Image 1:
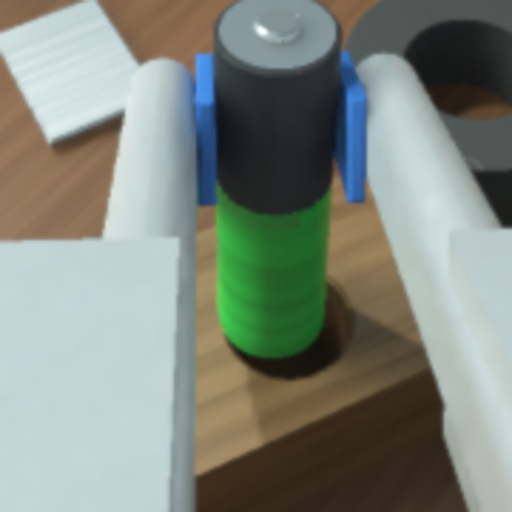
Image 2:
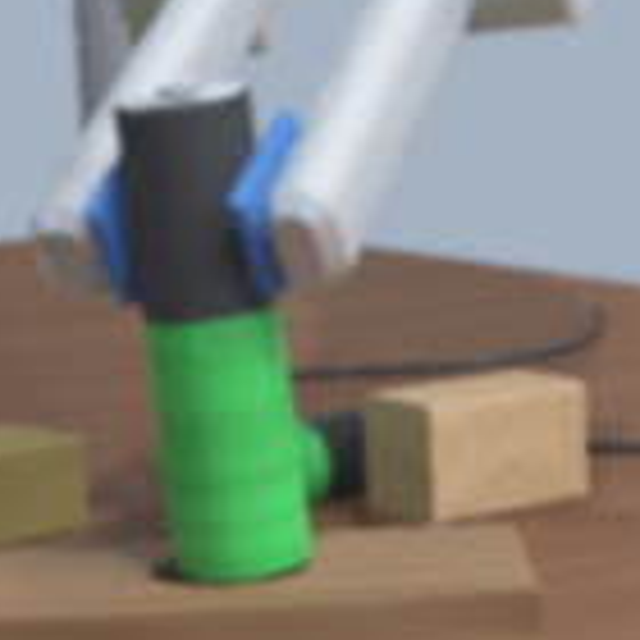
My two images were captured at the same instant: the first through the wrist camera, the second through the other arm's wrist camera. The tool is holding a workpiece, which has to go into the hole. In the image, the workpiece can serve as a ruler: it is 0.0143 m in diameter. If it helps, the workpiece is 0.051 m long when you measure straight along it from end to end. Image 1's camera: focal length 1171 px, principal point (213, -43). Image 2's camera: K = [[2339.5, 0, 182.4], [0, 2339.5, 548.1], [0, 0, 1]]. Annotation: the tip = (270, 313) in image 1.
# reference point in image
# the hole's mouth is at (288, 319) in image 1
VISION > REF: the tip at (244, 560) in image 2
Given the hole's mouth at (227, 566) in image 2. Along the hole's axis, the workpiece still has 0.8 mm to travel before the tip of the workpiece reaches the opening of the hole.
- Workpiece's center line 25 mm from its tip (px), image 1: (273, 186)
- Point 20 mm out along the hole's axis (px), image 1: (288, 233)
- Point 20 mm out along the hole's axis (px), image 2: (215, 383)
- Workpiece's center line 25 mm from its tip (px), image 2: (213, 335)
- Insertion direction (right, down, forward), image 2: [0.07, 0.97, 0.22]
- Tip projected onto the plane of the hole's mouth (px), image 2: (245, 568)
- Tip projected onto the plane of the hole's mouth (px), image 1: (271, 316)
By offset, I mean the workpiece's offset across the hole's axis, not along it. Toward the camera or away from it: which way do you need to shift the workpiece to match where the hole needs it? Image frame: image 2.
Away
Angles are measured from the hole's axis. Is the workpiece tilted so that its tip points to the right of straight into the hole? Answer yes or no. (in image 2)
yes
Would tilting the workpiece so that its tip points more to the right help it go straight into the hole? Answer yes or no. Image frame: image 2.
no
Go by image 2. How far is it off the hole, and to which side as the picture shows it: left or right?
1.9 mm to the right
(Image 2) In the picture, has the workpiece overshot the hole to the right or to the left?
It has overshot to the right.
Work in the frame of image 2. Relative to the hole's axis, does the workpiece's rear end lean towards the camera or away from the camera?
Towards
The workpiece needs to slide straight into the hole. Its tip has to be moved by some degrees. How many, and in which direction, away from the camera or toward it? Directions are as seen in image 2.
4 degrees, toward the camera.
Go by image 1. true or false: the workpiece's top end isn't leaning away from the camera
false
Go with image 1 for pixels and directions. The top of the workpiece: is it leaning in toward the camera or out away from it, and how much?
Out away from the camera, 6 degrees
